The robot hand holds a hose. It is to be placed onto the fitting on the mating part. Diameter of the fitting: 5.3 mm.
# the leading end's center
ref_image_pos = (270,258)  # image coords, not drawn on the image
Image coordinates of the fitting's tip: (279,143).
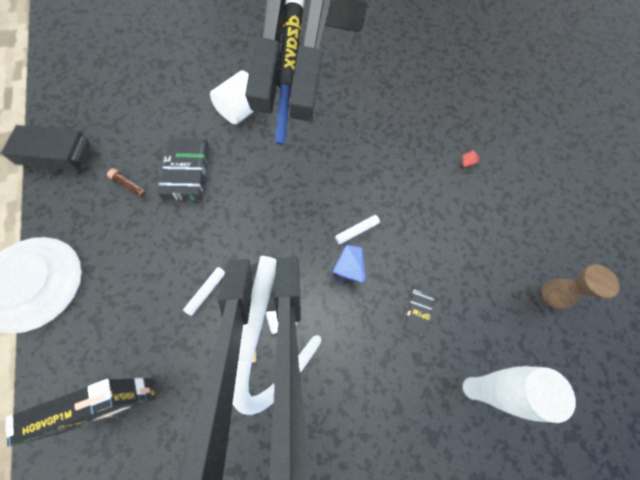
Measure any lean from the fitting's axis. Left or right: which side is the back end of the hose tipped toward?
Left
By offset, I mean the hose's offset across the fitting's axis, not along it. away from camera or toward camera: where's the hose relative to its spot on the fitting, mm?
away from camera, 6.4 mm
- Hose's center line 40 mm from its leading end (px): (248,339)
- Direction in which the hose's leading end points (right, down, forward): [0.26, -0.96, 0.00]
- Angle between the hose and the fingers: 56°
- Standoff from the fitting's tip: 53.4 mm
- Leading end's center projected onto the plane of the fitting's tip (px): (282,147)
